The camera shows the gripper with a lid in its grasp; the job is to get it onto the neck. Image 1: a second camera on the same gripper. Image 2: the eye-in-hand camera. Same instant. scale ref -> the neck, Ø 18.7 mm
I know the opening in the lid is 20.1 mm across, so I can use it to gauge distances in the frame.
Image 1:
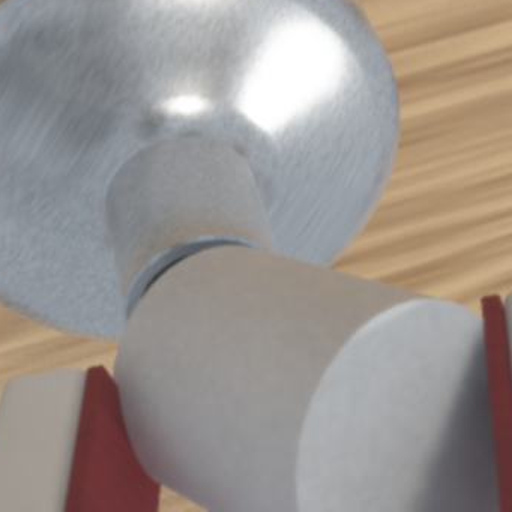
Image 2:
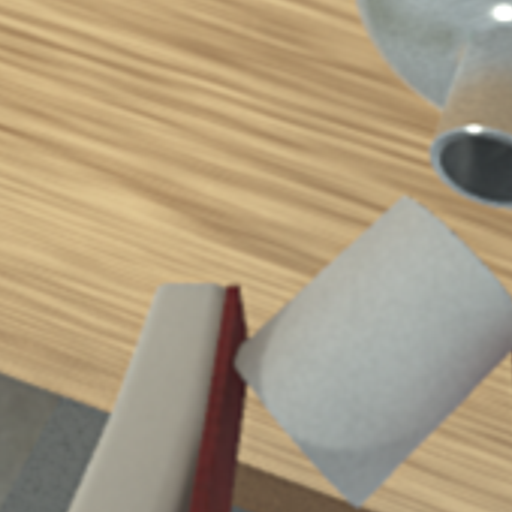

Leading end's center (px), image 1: (219, 367)
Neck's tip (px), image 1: (206, 305)
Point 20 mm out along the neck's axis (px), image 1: (239, 438)
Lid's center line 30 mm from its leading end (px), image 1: (411, 445)
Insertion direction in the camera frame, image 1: [-0.25, -0.45, 0.86]
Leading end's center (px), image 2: (464, 263)
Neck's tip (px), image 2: (491, 171)
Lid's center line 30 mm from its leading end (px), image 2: (297, 426)
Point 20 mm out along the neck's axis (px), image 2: (454, 295)
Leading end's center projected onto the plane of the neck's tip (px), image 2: (488, 184)
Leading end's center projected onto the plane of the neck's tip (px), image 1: (198, 282)

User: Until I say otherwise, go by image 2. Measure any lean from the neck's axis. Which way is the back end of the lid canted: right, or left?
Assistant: It's canted left.

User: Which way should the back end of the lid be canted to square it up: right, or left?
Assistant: It should be canted right.

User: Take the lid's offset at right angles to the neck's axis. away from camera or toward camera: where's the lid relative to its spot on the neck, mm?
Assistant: away from camera, 3.4 mm

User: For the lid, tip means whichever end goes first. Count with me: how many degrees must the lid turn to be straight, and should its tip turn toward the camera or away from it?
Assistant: 19 degrees, away from the camera.

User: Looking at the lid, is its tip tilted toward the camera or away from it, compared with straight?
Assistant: toward

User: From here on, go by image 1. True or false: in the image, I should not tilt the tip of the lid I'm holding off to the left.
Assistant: True

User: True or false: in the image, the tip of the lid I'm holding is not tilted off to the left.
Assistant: False
